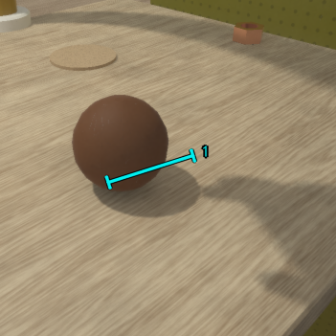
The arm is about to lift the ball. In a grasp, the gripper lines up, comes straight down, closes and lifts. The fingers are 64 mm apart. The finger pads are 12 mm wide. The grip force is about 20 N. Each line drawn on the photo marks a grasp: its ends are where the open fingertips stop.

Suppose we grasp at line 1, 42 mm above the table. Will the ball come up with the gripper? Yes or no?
No
